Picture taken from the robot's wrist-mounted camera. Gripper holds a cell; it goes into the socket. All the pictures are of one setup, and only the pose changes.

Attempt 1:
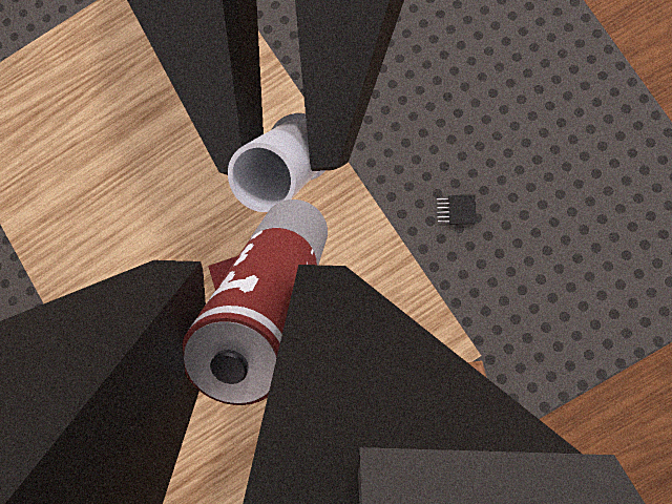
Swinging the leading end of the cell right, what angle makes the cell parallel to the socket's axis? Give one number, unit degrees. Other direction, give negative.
+6.2

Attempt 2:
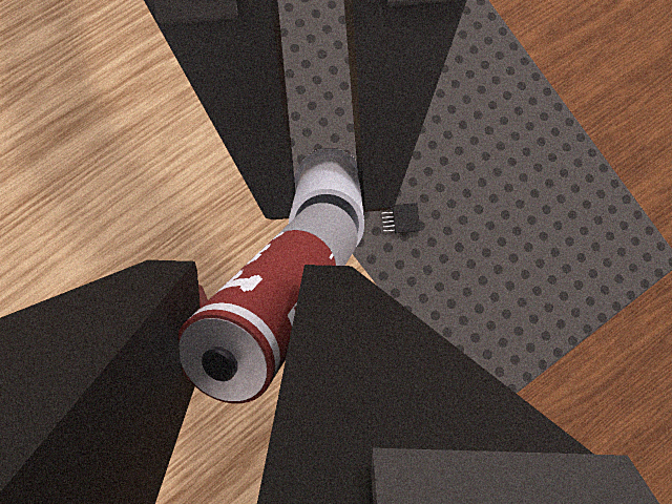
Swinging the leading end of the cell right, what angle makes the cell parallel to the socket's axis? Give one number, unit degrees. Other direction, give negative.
-14.7
